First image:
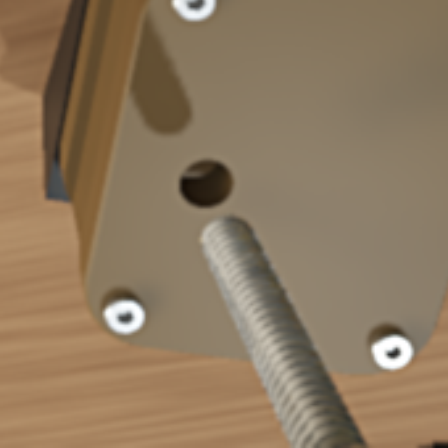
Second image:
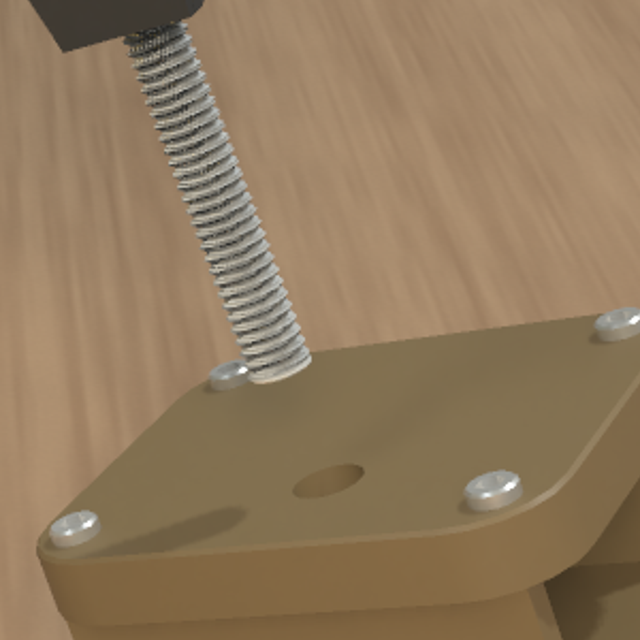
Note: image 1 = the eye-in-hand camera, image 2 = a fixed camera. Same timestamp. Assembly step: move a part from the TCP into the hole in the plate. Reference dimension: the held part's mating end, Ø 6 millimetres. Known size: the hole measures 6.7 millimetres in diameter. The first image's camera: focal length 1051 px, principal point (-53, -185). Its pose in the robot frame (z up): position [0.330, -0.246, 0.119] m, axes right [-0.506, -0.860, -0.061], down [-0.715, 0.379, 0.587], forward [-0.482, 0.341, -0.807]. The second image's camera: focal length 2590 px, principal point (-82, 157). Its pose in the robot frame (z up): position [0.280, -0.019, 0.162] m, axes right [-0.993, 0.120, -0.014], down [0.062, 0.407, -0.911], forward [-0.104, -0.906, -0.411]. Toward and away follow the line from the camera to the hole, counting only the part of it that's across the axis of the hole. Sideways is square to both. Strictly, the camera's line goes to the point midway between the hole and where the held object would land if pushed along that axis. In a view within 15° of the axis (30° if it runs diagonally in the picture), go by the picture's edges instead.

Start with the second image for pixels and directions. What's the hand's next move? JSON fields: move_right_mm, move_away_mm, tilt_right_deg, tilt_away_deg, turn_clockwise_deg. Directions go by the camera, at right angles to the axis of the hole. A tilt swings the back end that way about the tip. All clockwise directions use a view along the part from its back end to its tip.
{"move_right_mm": 0.7, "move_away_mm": 0.1, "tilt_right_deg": 1, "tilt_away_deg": -2, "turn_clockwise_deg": 0}
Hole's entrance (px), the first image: (206, 184)
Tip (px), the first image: (227, 237)
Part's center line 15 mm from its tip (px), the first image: (271, 329)
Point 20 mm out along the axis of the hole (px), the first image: (252, 296)
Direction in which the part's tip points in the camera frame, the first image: [-0.03, -0.20, 0.98]
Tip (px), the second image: (281, 370)
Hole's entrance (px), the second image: (328, 481)
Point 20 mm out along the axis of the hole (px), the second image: (258, 278)
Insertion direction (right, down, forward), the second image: [0.34, 0.92, 0.20]
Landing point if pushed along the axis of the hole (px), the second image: (320, 484)
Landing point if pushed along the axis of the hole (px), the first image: (203, 179)

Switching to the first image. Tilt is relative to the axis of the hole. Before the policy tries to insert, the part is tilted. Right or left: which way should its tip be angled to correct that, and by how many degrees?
Right, 2.5 degrees
